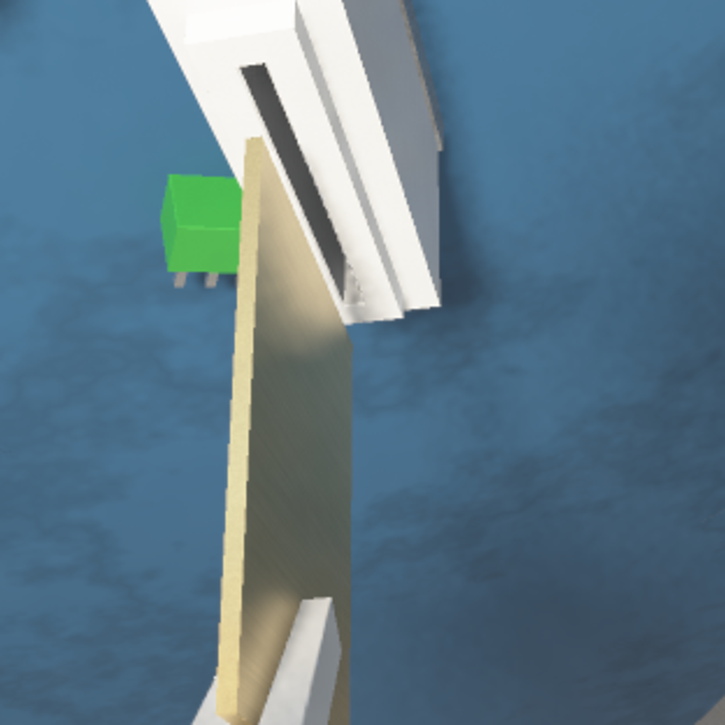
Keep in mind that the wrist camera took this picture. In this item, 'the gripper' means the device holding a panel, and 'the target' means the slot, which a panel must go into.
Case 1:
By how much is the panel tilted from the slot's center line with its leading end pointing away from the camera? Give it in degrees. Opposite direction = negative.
-3.2

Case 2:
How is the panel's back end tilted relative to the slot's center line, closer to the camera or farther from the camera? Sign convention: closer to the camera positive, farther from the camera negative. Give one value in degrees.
-3.2

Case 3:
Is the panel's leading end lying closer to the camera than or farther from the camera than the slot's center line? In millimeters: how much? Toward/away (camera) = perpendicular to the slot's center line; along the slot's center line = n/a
0 mm

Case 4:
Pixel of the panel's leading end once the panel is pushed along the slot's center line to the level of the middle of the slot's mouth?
(308, 199)

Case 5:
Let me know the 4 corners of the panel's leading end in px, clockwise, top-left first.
(245, 138), (262, 136), (352, 342), (339, 344)

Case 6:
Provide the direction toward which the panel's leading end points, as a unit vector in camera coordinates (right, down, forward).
[-0.01, -0.91, 0.41]

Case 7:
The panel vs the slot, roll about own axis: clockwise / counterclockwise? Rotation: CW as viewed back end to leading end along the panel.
clockwise

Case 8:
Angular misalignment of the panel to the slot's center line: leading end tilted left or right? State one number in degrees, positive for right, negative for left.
-1.1

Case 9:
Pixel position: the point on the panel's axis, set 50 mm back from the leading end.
(299, 504)

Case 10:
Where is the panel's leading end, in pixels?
(306, 254)

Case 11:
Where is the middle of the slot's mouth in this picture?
(309, 201)

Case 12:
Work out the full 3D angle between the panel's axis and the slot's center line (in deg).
3.4°
